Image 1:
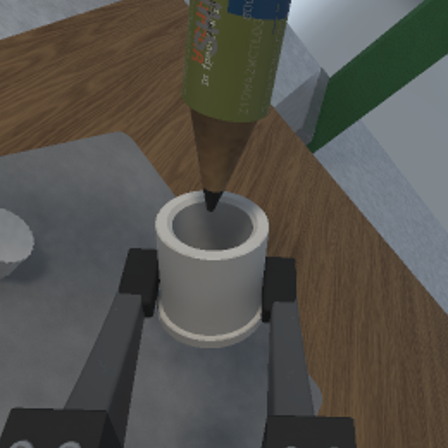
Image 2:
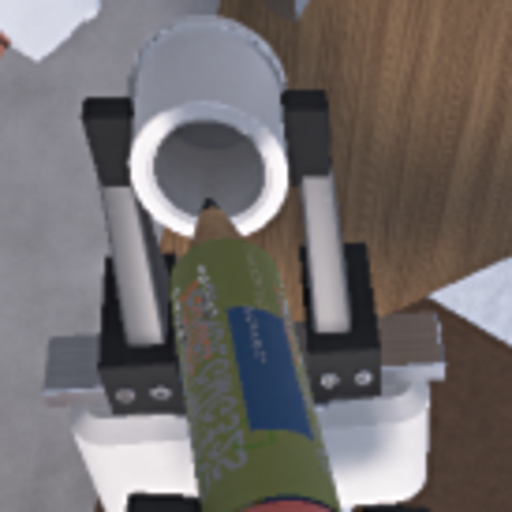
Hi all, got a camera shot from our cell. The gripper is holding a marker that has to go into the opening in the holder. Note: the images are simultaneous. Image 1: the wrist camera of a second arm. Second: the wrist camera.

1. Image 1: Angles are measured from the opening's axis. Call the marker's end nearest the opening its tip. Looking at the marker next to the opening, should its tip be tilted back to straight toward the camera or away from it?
Its tip should be tilted back away from the camera.
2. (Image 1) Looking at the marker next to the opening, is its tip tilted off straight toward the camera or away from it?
Its tip is tilted off toward the camera.
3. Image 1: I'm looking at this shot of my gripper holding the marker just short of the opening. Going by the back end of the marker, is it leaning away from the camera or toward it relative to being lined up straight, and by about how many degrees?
Away from the camera, 2°
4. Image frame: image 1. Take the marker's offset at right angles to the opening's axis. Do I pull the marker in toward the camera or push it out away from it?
Push it out away from the camera, 2.2 mm.
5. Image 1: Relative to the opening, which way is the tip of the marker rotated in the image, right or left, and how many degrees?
Left, 6 degrees
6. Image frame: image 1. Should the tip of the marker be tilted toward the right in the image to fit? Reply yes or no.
yes
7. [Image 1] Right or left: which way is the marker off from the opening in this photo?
It's off to the left.
